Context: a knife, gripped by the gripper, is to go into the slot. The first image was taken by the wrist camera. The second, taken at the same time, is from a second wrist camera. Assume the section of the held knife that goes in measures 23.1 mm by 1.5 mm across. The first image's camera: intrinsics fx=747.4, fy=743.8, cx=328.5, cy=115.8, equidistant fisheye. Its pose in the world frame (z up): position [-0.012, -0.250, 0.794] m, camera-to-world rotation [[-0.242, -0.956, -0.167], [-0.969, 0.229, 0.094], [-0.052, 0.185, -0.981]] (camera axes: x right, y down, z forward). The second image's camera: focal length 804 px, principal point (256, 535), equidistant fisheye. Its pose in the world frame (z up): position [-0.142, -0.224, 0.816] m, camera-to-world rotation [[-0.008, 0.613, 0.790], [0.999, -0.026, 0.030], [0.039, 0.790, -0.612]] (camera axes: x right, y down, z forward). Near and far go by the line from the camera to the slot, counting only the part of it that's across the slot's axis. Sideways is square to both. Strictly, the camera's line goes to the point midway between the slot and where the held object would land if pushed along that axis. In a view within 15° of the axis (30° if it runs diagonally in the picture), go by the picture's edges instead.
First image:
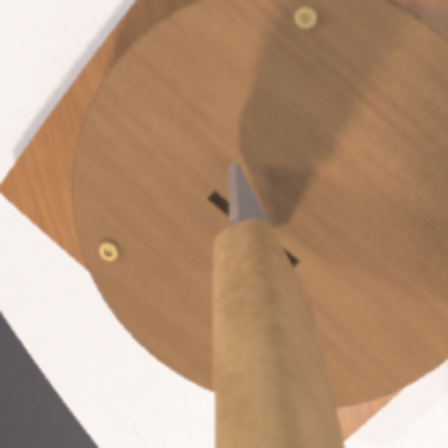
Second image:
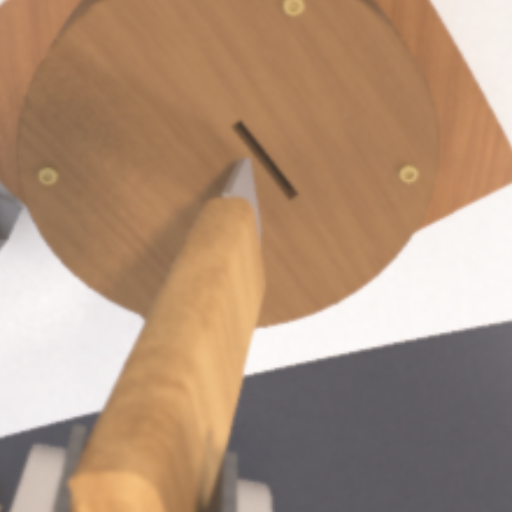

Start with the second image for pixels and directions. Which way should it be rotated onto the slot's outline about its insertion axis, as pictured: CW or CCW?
CCW
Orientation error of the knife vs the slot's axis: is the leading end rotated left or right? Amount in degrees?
Right, 8°
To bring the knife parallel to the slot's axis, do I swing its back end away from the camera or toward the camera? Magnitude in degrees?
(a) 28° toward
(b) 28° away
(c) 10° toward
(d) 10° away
d
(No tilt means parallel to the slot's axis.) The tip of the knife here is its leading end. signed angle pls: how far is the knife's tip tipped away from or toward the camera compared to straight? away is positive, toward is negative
+10°
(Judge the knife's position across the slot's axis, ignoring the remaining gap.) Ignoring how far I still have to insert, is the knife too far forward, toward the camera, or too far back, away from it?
It's too far back.
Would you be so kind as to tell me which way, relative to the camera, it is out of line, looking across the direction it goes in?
Away from the camera
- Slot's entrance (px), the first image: (253, 230)
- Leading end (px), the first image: (254, 198)
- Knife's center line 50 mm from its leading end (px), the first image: (270, 329)
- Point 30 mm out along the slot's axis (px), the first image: (229, 285)
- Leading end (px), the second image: (254, 194)
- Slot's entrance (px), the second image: (265, 161)
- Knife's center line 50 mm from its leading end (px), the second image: (221, 282)
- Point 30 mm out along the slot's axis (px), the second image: (273, 223)
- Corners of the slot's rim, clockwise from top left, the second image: (230, 126), (240, 120), (299, 194), (289, 200)
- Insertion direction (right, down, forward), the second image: [-0.04, -0.79, 0.61]
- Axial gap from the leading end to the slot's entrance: 3 mm
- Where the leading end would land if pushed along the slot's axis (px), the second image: (253, 189)
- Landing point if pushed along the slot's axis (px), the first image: (256, 194)
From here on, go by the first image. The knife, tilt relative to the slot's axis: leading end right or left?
Left
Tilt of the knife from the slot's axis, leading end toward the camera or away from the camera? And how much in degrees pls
Toward, 1°
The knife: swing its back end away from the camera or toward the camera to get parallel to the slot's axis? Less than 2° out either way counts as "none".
none
